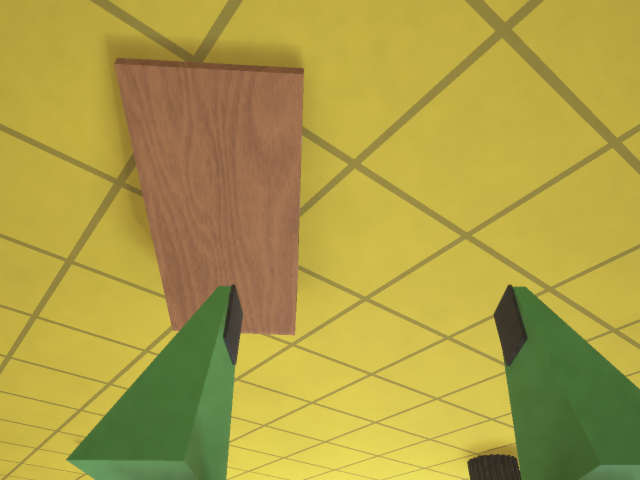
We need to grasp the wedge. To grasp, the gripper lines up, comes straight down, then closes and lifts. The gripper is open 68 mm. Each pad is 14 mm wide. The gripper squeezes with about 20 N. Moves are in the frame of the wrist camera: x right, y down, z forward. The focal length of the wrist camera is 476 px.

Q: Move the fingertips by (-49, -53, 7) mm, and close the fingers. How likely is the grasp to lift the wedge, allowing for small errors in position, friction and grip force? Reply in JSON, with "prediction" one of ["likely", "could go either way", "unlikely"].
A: {"prediction": "could go either way"}

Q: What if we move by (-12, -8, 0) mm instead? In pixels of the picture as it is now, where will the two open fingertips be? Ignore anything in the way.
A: (192, 270) and (451, 270)

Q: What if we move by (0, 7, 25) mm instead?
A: (253, 310) and (469, 310)
